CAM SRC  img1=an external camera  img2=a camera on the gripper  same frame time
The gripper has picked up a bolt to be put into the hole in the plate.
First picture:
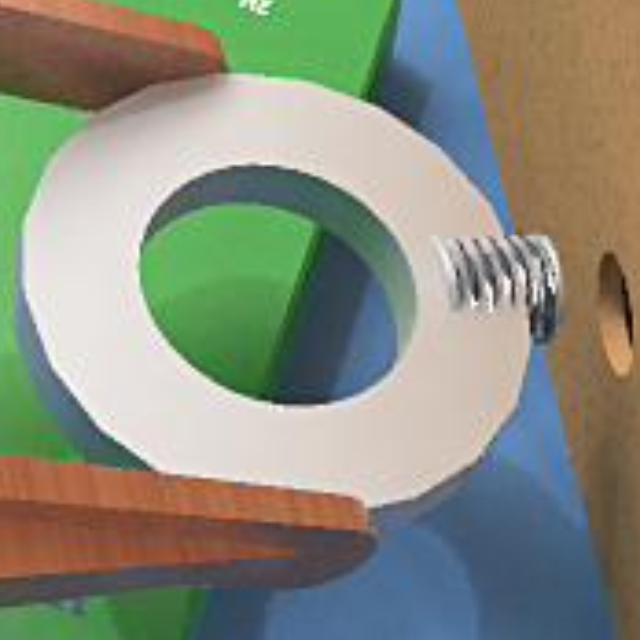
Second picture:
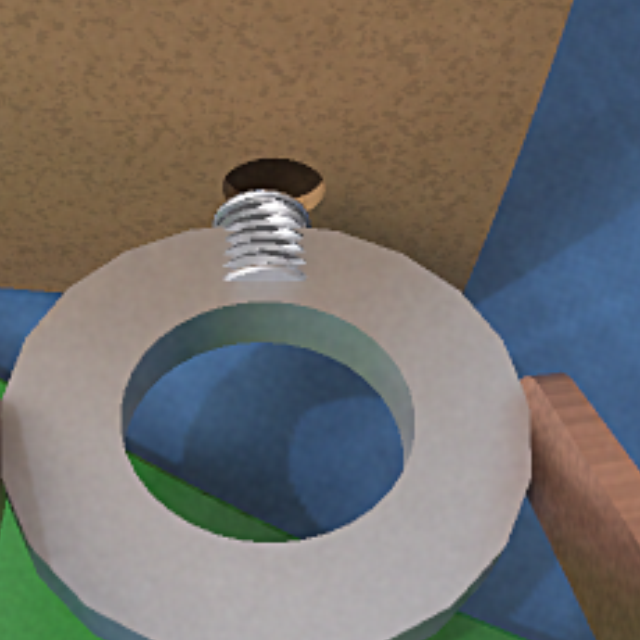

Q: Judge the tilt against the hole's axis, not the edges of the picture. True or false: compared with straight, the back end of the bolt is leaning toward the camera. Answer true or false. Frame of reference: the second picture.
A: true

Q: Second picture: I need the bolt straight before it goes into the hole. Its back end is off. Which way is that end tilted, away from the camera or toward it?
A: Toward the camera.

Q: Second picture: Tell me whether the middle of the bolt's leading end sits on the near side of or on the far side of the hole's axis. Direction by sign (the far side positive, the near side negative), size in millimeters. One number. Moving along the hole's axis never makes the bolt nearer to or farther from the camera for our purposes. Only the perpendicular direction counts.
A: -3.4

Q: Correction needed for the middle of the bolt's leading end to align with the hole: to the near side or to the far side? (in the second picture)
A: far side
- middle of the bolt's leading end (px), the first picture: (543, 288)
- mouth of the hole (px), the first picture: (614, 313)
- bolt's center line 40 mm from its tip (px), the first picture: (94, 308)
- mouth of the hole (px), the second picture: (273, 189)
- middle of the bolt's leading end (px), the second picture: (261, 222)
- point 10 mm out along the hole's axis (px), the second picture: (271, 269)
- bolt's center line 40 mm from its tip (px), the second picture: (268, 598)
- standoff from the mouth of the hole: 6.6 mm
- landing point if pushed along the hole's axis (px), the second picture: (263, 169)
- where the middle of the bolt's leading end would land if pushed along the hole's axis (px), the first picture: (618, 281)

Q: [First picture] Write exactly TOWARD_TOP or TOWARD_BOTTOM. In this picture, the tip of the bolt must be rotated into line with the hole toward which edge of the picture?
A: TOWARD_TOP

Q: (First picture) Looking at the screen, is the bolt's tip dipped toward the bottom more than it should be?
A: Yes

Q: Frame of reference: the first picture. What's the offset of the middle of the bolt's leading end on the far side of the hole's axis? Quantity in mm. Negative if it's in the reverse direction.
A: -2.3

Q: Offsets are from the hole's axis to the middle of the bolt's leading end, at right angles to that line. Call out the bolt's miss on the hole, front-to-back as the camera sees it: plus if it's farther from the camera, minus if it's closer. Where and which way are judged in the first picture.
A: -2.3 mm
